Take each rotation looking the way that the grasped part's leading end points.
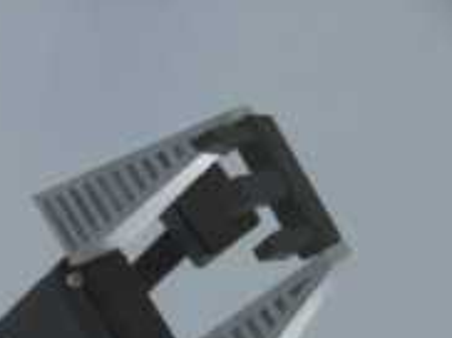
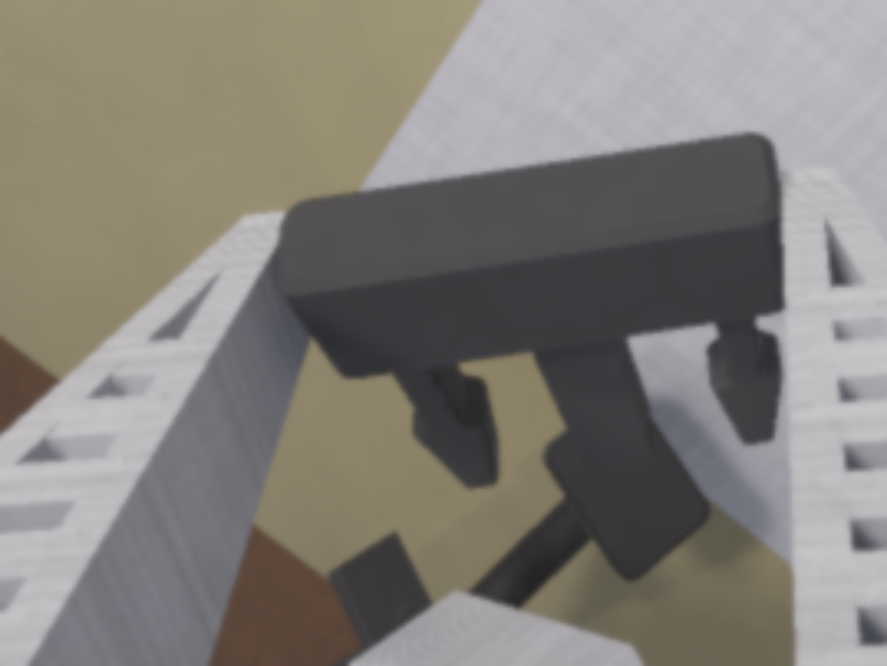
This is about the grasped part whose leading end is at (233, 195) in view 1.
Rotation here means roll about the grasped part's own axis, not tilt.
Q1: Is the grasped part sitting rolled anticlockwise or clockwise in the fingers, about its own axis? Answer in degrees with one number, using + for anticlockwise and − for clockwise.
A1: +5
